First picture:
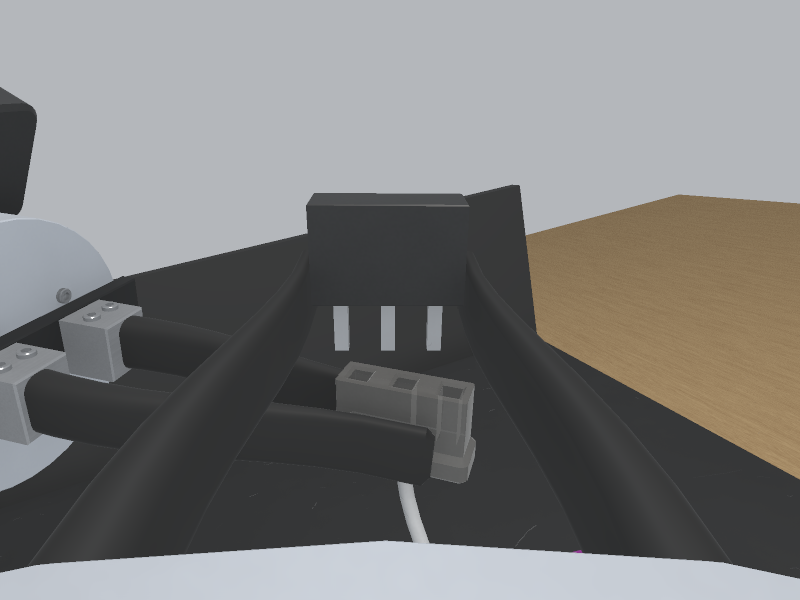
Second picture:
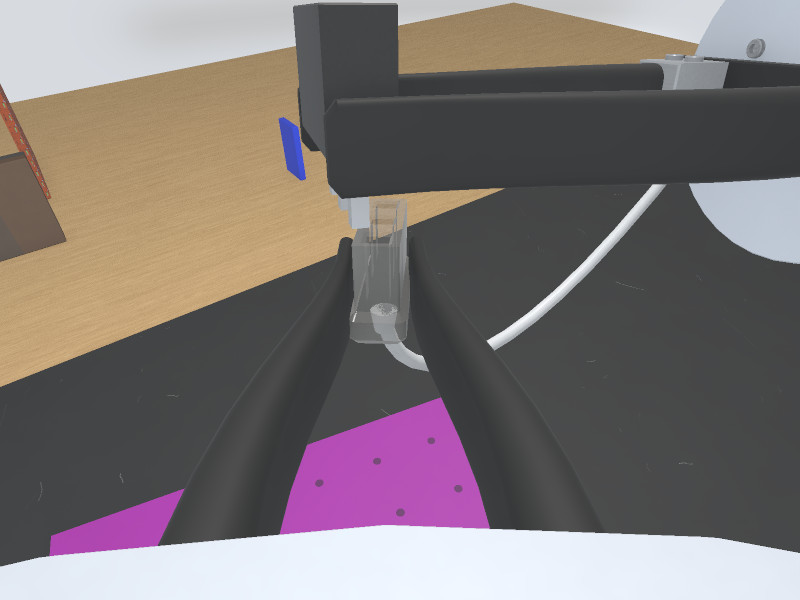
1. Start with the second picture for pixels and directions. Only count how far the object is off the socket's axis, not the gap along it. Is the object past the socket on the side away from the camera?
No
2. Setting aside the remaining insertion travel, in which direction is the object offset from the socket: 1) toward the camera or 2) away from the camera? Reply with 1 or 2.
1
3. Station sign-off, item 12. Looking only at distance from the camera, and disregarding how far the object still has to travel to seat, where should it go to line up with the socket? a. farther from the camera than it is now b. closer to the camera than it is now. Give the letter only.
a
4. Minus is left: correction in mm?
7.8 mm
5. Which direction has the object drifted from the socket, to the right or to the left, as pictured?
It has drifted to the left.
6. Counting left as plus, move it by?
-7.8 mm
